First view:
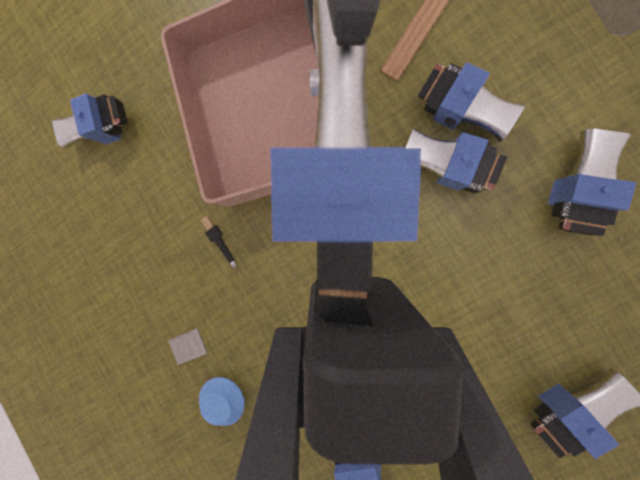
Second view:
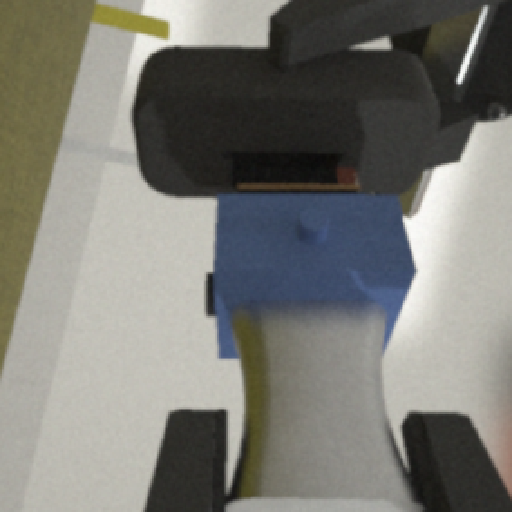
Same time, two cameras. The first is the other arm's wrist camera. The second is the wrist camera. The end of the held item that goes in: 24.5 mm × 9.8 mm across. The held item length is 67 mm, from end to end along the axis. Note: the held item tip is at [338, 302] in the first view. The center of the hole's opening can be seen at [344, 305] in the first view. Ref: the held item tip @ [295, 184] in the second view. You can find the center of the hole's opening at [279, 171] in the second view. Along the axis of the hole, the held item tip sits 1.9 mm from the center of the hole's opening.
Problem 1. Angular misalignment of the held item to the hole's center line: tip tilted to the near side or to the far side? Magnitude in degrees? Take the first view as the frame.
0 degrees
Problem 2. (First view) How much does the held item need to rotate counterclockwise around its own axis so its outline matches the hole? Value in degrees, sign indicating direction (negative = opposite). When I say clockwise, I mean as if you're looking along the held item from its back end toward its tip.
-1
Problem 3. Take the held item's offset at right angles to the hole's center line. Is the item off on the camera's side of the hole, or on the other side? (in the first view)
the camera's side
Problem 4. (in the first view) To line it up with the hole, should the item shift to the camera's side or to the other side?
the other side
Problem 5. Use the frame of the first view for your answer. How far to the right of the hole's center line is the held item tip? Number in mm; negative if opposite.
-1.6
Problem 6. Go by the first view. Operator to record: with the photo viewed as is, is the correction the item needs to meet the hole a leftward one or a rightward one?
Rightward
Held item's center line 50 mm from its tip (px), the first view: [339, 90]
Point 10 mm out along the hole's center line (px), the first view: [344, 268]
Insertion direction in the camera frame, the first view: [0.00, 0.99, 0.14]
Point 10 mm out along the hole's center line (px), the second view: [281, 204]
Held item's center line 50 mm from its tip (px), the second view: [313, 400]
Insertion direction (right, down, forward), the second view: [0.02, -0.77, 0.64]
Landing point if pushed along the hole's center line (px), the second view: [294, 178]
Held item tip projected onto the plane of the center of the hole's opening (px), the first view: [338, 310]
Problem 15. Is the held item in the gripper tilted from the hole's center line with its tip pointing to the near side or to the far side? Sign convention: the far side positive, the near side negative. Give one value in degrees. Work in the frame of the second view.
0
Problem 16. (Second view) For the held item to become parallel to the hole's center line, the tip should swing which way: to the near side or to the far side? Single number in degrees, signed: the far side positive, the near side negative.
0
